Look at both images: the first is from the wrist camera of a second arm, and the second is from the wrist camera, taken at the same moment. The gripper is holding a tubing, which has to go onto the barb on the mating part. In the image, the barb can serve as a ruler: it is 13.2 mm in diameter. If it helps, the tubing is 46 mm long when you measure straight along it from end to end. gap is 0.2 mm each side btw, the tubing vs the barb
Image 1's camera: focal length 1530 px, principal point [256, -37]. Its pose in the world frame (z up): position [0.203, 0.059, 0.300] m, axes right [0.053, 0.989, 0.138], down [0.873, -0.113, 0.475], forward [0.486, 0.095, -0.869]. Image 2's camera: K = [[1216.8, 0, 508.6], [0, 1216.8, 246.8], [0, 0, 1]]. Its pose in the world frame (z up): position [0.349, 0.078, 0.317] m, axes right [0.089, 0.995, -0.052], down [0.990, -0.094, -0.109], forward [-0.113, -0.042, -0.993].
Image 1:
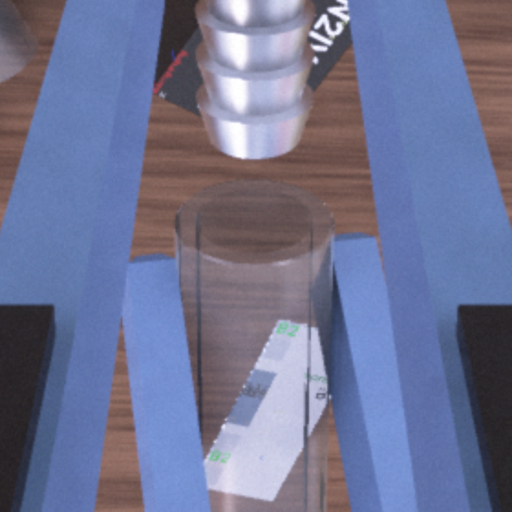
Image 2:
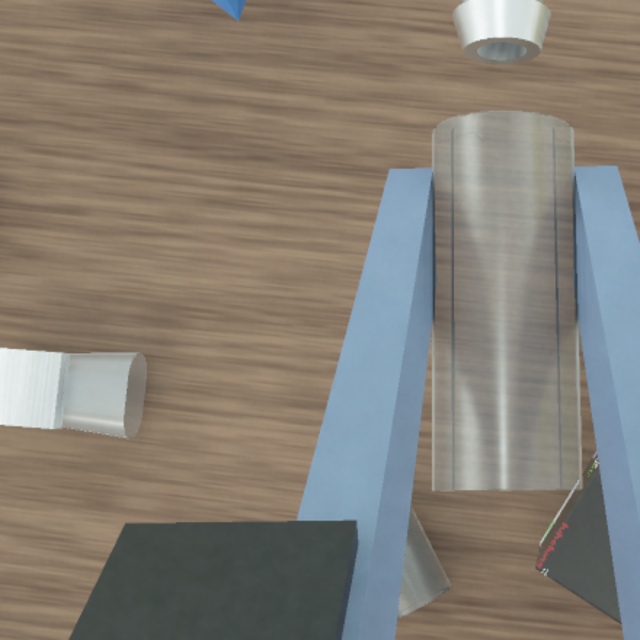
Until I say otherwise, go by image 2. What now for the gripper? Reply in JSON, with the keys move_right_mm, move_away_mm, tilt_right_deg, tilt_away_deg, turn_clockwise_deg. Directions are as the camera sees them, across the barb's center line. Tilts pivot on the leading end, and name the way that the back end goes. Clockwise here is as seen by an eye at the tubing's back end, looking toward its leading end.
{"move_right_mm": 0.0, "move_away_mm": 0.0, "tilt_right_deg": 0, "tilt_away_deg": 0, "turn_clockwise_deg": 0}

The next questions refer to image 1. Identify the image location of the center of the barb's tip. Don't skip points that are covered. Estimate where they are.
[254, 135]

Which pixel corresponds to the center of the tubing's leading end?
[254, 219]

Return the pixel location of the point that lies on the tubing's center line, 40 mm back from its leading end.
[253, 489]

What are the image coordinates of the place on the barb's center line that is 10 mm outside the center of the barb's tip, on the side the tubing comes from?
[254, 211]

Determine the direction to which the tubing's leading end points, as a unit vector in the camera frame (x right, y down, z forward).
[0.00, -0.92, -0.39]

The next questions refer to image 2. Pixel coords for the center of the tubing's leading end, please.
[503, 131]

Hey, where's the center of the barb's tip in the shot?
[502, 51]

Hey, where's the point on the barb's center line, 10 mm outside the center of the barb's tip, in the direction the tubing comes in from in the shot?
[502, 123]

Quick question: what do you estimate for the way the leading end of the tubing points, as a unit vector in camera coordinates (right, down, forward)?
[-0.01, -0.98, 0.20]

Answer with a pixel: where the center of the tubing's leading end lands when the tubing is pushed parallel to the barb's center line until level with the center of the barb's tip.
[502, 51]

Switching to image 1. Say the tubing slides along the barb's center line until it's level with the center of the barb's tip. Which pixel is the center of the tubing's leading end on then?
[254, 135]
